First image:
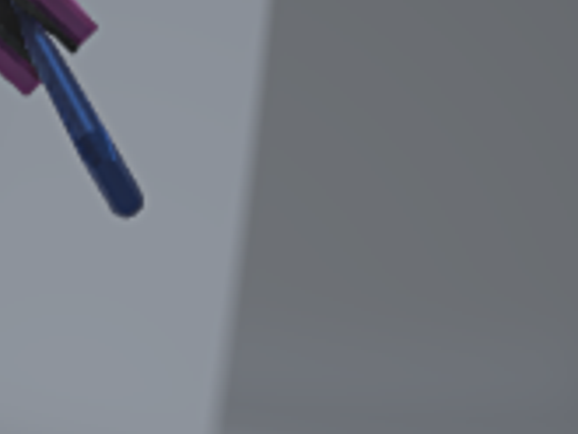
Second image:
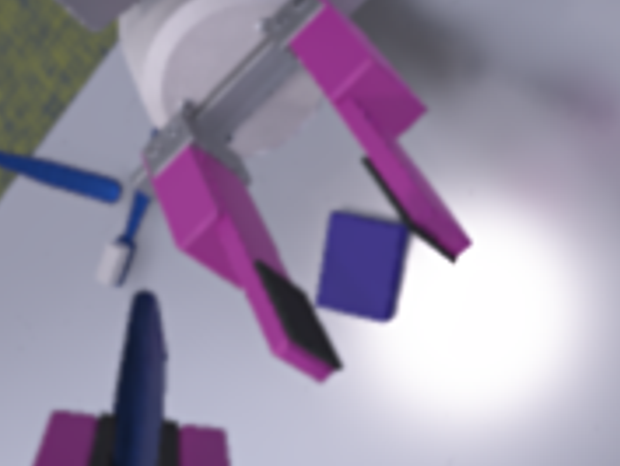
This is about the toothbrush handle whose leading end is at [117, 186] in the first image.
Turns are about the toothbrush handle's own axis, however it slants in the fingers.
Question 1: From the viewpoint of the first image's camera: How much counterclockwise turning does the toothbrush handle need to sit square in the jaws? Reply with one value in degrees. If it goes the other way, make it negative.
15.5
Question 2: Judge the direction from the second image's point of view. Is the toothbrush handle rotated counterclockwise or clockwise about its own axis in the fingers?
Counterclockwise
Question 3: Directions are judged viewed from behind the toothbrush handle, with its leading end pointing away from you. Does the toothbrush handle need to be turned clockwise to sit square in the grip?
Yes
